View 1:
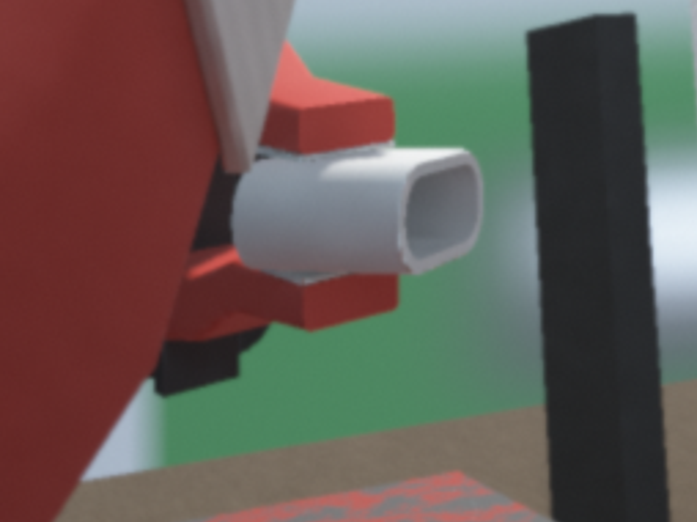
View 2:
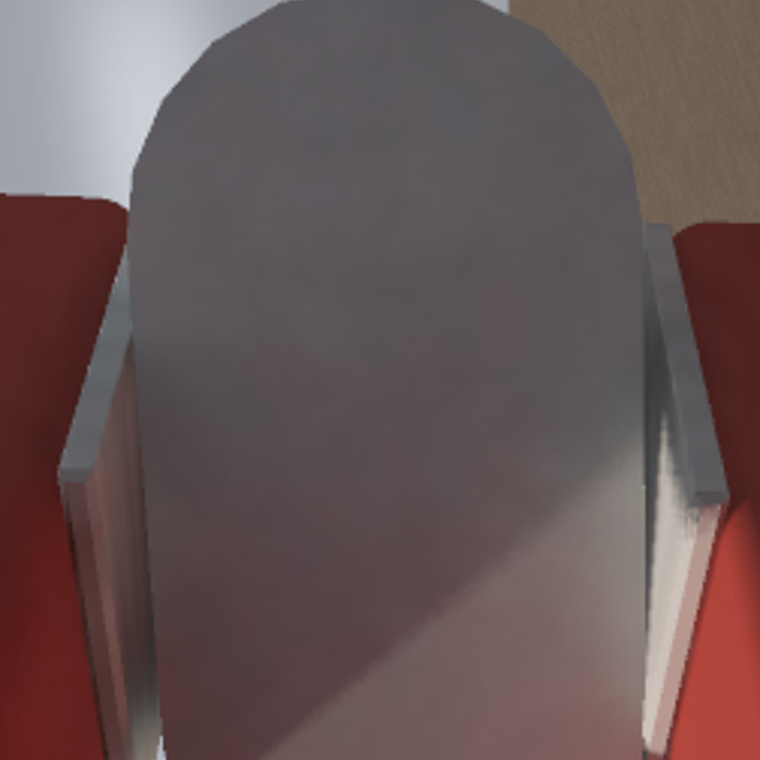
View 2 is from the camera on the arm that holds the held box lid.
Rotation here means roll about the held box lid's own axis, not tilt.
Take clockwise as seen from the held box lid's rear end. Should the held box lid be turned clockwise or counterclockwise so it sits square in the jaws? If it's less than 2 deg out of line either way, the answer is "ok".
Clockwise
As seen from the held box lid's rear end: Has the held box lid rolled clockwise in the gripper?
No
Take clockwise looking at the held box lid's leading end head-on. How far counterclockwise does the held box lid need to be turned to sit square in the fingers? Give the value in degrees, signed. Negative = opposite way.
4.3
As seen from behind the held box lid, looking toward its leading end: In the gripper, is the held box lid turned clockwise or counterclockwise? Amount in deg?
4.3 deg counterclockwise
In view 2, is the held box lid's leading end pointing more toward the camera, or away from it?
Away
